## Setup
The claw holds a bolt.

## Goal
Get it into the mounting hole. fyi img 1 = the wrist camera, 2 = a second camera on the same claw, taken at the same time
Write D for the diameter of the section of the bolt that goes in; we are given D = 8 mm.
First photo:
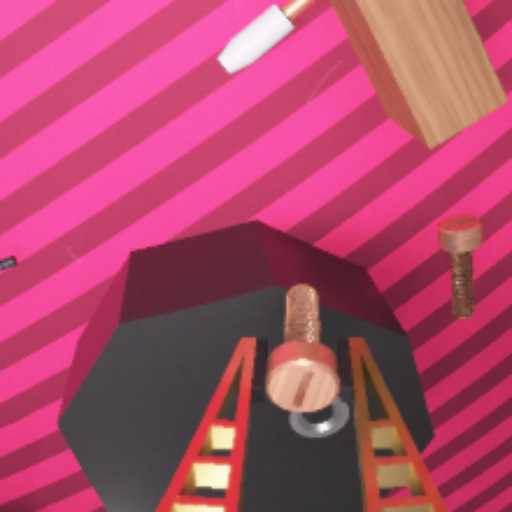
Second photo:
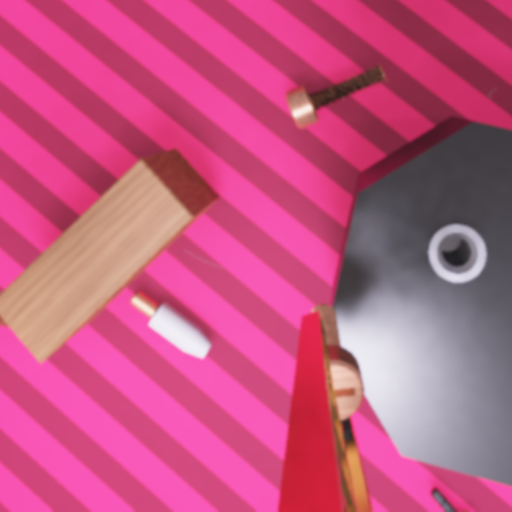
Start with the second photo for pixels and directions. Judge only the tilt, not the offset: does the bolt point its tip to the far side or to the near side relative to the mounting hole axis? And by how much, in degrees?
near side, 9°

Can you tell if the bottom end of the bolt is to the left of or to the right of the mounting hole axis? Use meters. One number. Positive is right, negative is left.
-0.0427

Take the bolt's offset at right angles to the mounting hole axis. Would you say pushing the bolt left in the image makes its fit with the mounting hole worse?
Yes

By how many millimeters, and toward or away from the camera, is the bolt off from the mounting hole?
10.9 mm away from the camera.

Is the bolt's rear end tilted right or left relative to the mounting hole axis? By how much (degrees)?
right, 6°
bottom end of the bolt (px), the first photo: (302, 296)
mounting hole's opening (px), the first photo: (319, 416)
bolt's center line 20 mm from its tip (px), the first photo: (302, 342)
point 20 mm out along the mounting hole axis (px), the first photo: (334, 459)
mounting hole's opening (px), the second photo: (457, 253)
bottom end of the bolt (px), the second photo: (322, 316)
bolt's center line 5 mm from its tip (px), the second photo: (323, 324)
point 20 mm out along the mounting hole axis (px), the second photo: (469, 272)
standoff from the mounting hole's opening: 0.0036 m
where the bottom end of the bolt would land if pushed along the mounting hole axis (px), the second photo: (323, 311)
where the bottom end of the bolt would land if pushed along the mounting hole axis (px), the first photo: (300, 290)
